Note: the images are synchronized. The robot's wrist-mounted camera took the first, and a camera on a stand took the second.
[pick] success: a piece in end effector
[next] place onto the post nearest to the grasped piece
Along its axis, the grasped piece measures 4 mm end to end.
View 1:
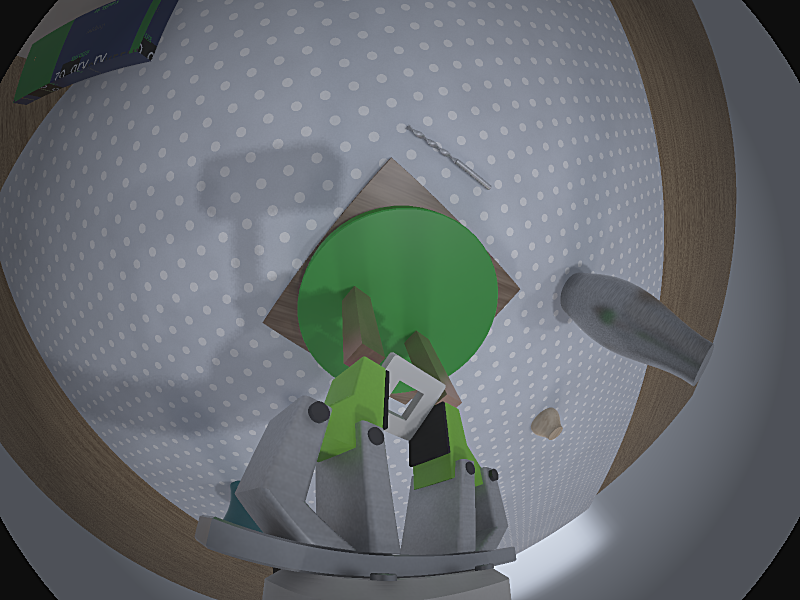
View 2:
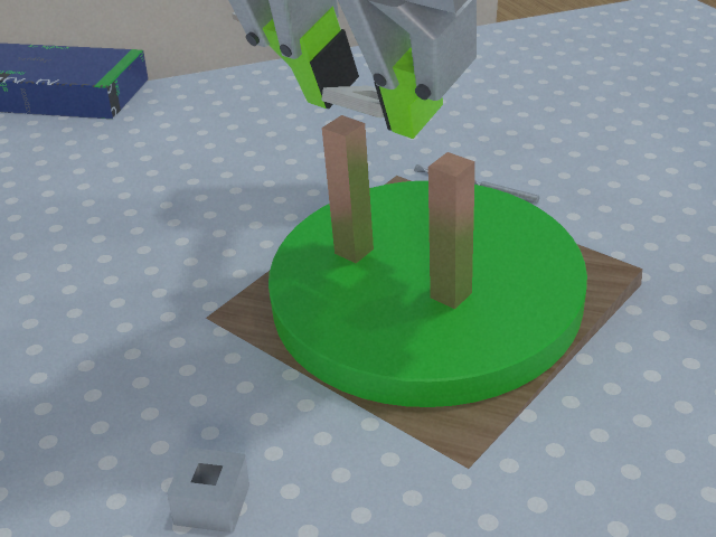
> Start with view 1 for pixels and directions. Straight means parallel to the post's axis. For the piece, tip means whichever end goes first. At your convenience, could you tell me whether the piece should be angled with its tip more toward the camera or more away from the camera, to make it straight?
Toward
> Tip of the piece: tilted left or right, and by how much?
Left by 15°
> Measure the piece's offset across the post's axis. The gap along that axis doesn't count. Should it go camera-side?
Yes.
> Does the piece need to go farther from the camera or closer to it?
Closer to the camera, by 10.3 mm.
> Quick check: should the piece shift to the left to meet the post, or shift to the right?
It should shift to the left.
